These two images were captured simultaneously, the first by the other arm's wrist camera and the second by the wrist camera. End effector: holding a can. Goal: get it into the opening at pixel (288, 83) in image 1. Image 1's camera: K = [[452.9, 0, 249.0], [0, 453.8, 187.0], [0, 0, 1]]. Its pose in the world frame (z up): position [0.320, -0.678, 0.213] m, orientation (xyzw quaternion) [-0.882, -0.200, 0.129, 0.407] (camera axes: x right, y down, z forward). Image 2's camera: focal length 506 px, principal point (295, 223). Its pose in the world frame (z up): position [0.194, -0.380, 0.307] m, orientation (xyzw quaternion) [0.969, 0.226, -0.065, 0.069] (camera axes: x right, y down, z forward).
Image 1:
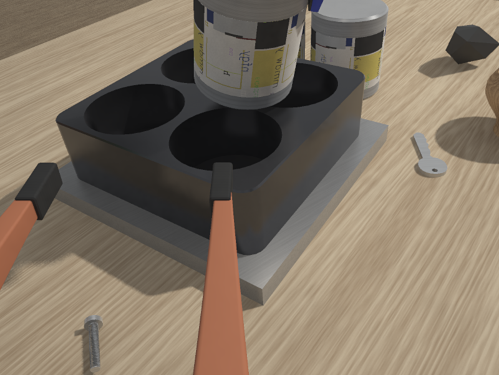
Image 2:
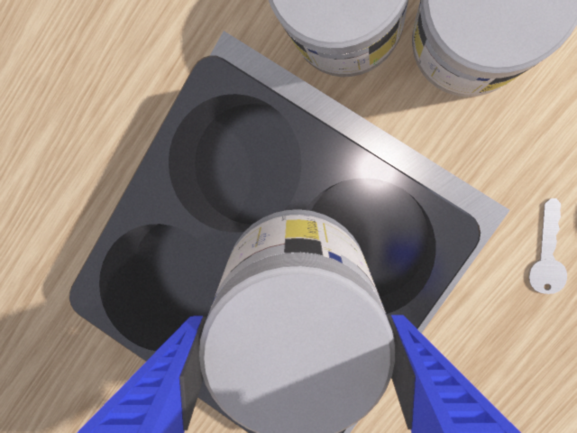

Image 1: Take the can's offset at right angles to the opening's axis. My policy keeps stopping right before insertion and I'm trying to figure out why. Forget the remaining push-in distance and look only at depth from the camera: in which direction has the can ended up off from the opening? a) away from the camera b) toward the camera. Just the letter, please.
b
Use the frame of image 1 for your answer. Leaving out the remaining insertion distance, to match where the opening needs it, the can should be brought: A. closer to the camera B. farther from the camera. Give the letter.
B
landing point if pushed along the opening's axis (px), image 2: (300, 271)
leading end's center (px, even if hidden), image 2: (296, 275)
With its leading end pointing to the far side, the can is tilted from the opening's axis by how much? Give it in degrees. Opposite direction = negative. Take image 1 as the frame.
+10
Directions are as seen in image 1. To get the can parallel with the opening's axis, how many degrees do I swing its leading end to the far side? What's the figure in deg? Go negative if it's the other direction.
-10
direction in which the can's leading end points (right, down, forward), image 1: [-0.09, 0.64, 0.76]
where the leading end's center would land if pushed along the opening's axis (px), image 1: (244, 93)
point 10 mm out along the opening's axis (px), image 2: (362, 252)
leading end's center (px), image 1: (243, 79)
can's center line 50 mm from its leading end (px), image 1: (249, 7)
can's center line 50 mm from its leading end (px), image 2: (297, 325)
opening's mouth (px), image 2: (363, 248)
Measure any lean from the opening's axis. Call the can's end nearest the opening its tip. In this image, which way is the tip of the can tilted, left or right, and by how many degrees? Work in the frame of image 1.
Left, 9 degrees
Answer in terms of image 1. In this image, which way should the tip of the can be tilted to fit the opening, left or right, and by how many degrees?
Right, 9 degrees
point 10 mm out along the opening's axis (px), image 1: (288, 69)
